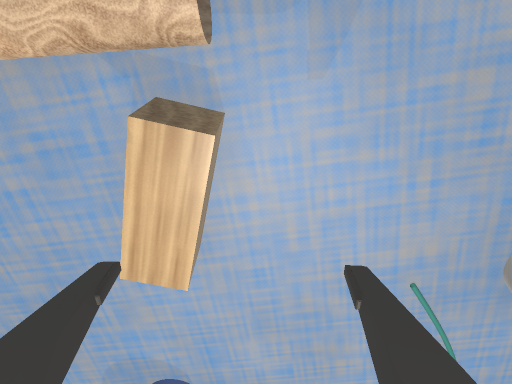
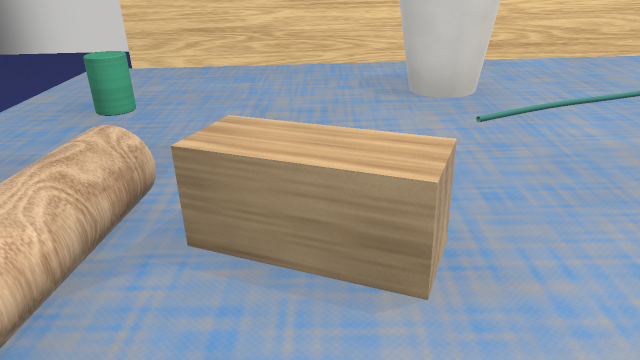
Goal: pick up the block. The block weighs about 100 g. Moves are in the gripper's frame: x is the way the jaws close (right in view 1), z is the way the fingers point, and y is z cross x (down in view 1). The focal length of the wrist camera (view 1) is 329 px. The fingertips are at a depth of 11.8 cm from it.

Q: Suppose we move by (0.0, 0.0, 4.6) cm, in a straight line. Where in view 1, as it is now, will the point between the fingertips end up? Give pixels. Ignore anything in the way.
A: (239, 204)

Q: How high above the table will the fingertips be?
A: 5.3 cm

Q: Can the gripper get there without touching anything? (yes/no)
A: yes

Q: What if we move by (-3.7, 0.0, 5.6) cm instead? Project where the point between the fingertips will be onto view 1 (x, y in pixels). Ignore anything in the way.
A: (168, 193)

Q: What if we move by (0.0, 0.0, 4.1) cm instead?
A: (239, 208)
